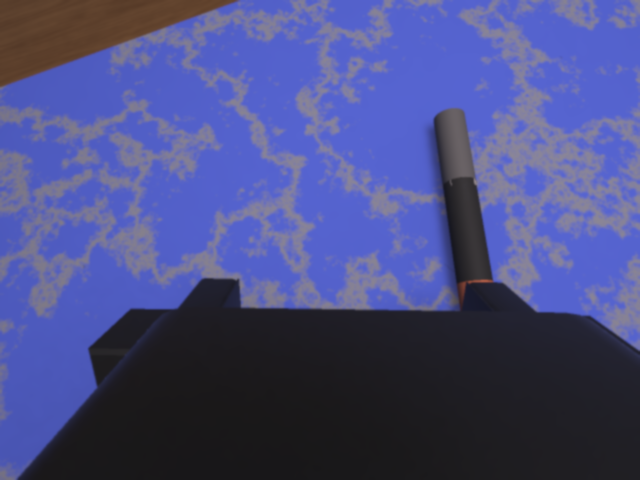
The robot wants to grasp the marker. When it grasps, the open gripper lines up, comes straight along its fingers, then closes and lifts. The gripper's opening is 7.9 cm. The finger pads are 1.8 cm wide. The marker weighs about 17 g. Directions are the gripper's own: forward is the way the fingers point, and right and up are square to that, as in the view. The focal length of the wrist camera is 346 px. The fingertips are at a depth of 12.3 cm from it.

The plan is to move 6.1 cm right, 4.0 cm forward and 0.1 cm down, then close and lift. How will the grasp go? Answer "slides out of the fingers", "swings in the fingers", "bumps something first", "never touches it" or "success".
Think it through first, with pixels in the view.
Open fingertips: (391, 263) and (562, 265)
Their height above the table: 1.2 cm
Way in: clear.
The fingers overlap it by 1.1 cm from their tips.
Width at the pads: 1.5 cm
Once gripped, the pads press on it head-on.
Weight: about 17 g
Center of mass: (467, 239)
The pads can hold that.
Answer: success

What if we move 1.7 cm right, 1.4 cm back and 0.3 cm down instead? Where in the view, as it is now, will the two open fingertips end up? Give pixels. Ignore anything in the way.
(284, 331) and (531, 335)

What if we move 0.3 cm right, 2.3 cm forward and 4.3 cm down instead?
(264, 359) and (436, 362)

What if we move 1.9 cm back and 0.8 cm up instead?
(224, 305) and (489, 309)

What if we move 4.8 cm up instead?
(231, 164) and (483, 167)
